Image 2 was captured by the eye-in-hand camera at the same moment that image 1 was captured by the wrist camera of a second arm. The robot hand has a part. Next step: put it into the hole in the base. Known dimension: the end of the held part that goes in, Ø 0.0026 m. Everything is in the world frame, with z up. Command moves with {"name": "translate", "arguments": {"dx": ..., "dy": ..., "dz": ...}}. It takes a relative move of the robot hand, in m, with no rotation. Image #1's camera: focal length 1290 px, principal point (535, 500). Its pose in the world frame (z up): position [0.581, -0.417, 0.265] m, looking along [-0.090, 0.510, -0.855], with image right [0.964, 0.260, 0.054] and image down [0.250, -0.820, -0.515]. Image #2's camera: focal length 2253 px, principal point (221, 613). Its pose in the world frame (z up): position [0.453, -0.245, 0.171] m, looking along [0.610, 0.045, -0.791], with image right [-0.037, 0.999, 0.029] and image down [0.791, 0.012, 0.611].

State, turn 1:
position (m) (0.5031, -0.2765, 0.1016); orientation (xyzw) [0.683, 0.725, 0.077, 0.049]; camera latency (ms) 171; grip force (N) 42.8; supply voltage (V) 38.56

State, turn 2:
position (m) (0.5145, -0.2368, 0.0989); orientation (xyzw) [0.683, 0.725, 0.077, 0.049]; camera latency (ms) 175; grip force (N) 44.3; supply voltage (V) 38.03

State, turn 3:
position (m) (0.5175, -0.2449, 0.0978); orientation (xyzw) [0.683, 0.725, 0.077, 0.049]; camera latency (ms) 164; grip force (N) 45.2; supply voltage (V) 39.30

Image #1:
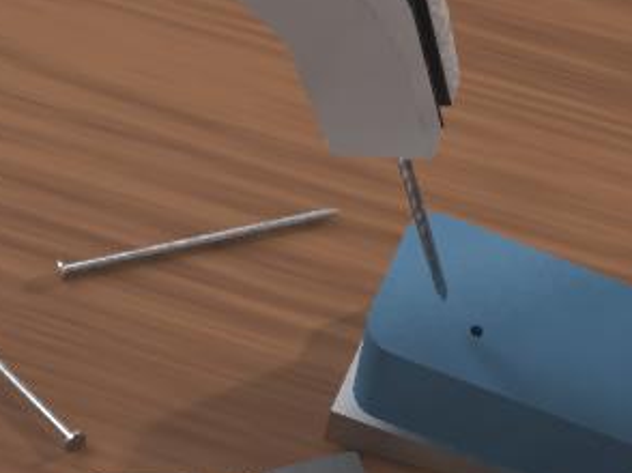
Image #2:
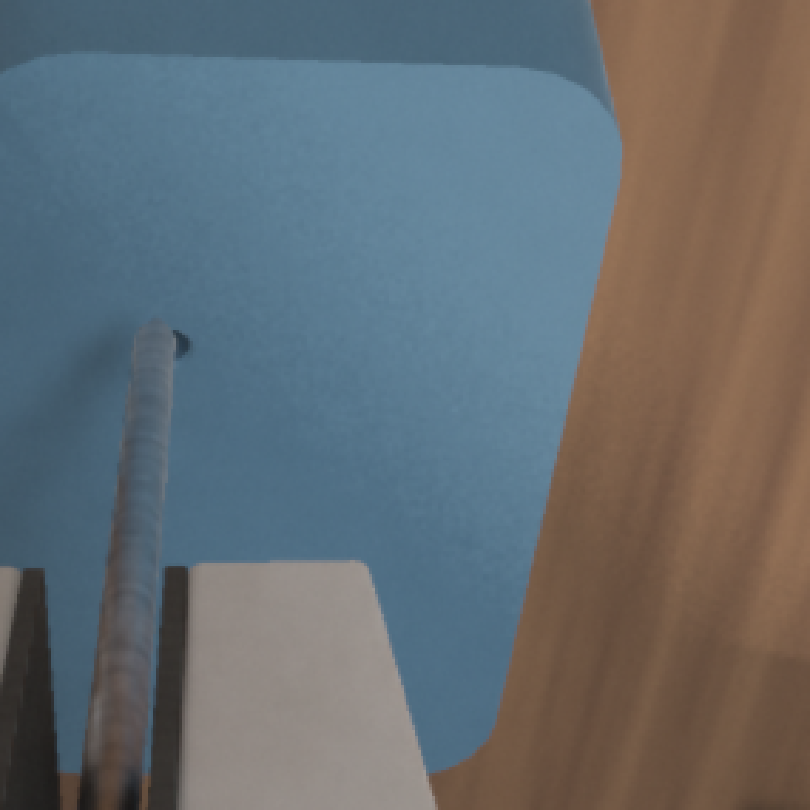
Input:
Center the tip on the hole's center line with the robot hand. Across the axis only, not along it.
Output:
{"name": "translate", "arguments": {"dx": 0.0086, "dy": 0.0009, "dz": -0.0016}}
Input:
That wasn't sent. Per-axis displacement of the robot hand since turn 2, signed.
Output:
(0.0030, -0.0081, -0.0011)
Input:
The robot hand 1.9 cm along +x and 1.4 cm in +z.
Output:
{"name": "translate", "arguments": {"dx": 0.0190, "dy": 0.0000, "dz": 0.0140}}
